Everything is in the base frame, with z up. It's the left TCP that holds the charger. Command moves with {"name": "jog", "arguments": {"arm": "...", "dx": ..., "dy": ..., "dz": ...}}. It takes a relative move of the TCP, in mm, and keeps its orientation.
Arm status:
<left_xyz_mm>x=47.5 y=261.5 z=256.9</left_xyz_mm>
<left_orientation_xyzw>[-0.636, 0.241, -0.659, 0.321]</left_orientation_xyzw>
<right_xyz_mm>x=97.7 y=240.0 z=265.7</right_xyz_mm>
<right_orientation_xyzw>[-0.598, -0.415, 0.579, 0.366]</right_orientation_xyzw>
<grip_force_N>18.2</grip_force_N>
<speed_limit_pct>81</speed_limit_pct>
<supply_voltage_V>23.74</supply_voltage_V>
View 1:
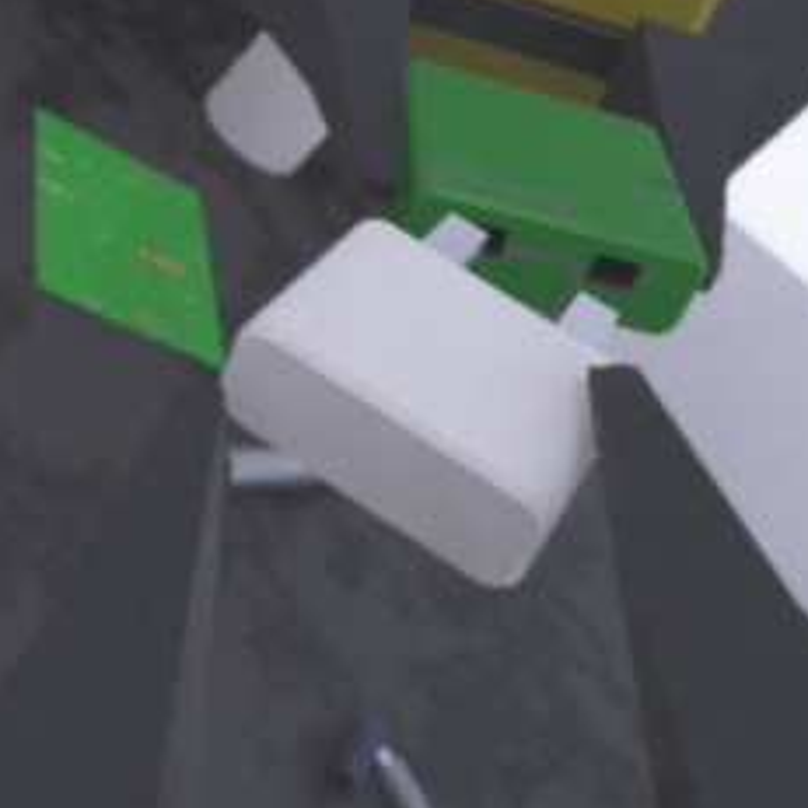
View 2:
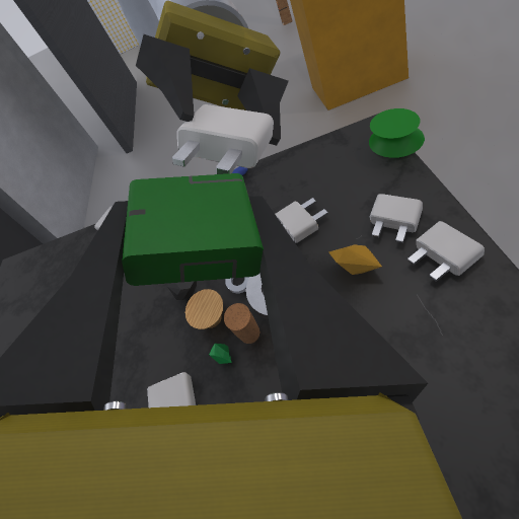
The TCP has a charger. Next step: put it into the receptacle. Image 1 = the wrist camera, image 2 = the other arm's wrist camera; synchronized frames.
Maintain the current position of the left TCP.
{"name": "jog", "arguments": {"arm": "left", "dx": 0.0, "dy": 0.0, "dz": 0.0}}
